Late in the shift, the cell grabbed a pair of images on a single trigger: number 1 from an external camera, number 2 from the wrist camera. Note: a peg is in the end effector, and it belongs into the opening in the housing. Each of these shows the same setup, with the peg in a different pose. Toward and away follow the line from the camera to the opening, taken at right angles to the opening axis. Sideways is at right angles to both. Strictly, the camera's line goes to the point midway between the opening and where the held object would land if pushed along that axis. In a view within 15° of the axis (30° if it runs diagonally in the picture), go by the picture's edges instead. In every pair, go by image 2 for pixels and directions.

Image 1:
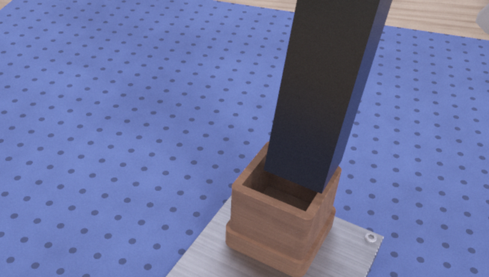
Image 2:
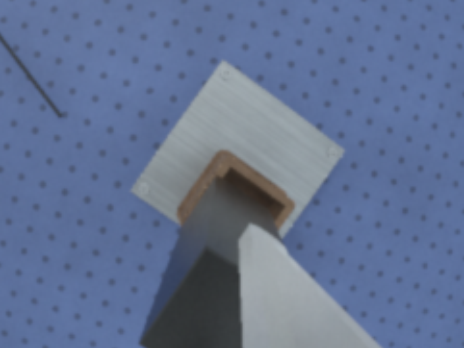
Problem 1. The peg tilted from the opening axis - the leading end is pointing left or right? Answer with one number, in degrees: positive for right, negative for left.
5
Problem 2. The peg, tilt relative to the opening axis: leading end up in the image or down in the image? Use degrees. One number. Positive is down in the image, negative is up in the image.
-3
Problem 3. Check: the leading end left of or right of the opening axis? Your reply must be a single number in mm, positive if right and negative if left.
-6
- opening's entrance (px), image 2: (238, 214)
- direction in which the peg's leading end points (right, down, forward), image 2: [0.00, -0.20, 0.98]
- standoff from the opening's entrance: 6 mm

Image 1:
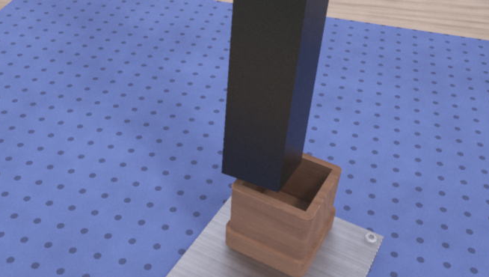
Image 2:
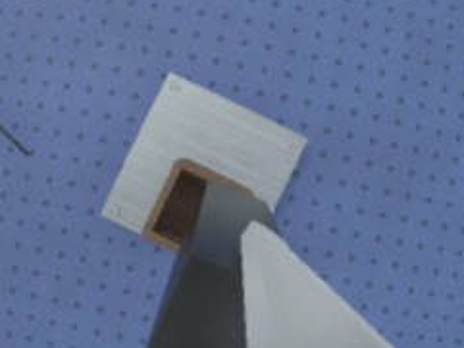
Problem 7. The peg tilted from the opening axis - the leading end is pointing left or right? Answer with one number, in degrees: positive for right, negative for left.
1
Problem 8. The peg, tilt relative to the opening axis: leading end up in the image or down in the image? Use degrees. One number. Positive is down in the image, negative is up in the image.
-9
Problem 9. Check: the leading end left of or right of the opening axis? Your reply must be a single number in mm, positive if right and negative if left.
12
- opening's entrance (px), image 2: (197, 215)
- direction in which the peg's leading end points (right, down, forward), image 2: [0.00, -0.20, 0.98]
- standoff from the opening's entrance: 3 mm

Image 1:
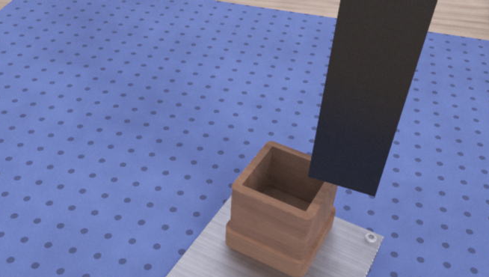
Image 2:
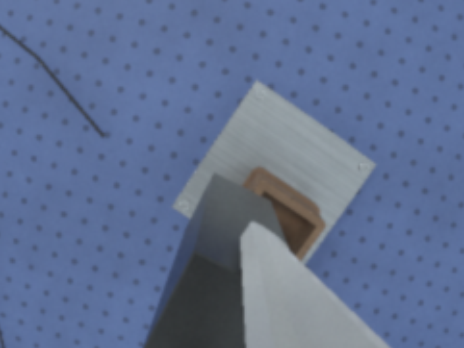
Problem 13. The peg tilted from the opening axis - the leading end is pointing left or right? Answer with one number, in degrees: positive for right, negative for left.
0
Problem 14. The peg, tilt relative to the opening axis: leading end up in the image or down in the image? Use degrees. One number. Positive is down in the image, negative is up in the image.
0
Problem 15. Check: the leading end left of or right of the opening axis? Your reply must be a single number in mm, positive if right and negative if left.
-21
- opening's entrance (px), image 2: (272, 234)
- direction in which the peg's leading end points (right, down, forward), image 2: [0.01, -0.22, 0.98]
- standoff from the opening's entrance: 19 mm

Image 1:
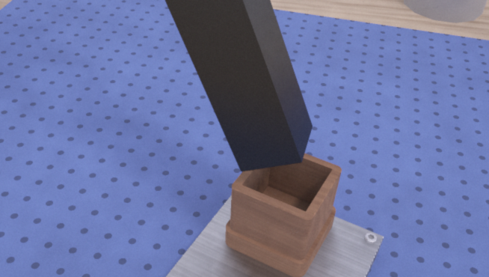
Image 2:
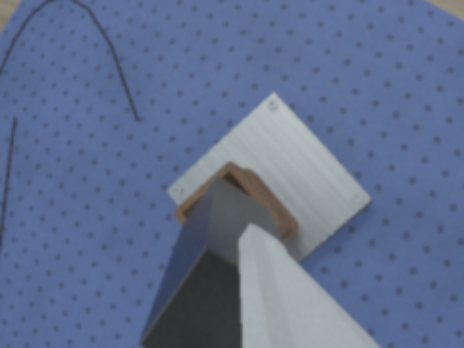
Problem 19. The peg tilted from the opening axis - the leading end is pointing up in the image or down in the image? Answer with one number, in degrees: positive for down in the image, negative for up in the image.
-11
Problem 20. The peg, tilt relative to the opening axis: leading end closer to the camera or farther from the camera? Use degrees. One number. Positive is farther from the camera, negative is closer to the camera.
23
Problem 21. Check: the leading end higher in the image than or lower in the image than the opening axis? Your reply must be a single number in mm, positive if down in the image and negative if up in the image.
0
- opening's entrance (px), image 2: (224, 216)
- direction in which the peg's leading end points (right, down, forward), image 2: [0.00, -0.20, 0.98]
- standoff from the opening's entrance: 16 mm

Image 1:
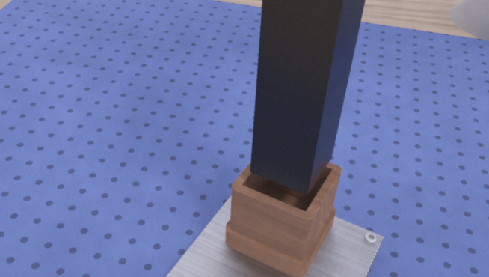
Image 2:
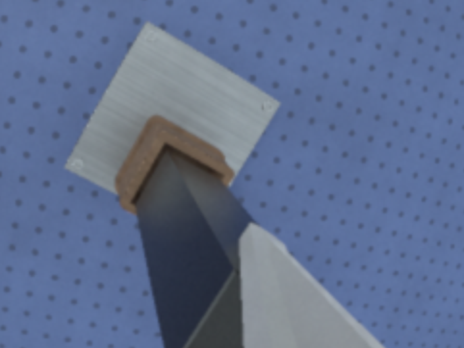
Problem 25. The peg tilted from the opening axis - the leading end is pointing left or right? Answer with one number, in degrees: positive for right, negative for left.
0
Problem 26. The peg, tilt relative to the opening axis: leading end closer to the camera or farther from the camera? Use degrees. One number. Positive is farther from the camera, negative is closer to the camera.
0
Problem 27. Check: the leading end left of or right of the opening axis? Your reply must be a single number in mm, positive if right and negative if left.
0
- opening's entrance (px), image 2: (177, 189)
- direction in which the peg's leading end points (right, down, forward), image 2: [-0.23, -0.32, 0.92]
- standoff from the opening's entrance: 7 mm

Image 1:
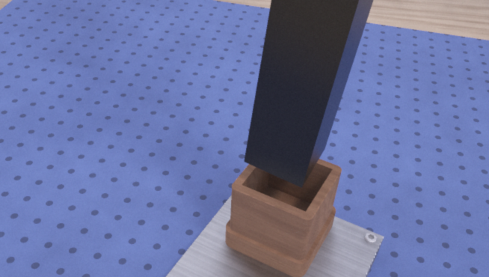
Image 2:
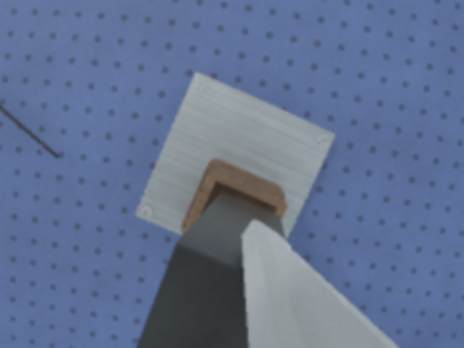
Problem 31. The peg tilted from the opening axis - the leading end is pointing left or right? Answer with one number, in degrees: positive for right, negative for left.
4
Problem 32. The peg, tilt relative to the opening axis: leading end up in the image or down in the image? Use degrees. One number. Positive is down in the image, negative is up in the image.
4
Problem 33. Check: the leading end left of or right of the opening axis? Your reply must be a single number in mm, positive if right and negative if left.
3
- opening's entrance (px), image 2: (233, 224)
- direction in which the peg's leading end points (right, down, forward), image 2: [0.07, -0.13, 0.99]
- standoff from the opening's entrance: 11 mm
